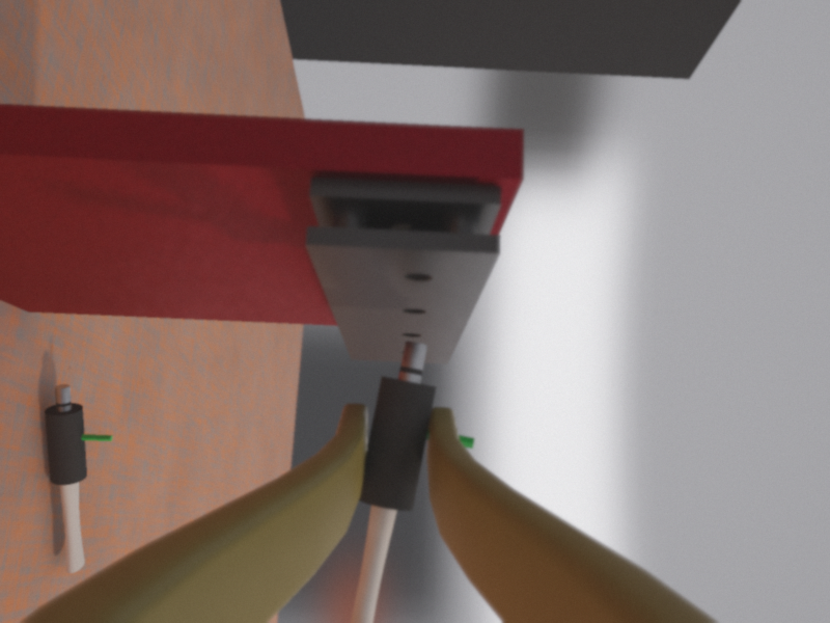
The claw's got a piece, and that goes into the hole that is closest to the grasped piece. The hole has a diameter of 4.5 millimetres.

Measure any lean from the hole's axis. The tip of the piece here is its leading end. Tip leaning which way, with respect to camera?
Toward the camera.

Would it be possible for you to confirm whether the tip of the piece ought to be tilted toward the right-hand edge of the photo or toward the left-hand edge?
It ought to be tilted toward the left-hand edge.

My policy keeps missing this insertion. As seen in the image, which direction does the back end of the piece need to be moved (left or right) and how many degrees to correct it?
Right, 8.8 degrees

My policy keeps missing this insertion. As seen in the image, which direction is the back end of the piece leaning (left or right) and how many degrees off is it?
Left, 8.8 degrees

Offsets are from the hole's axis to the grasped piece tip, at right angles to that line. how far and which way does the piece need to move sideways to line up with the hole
0.7 mm left

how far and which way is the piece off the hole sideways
0.7 mm right
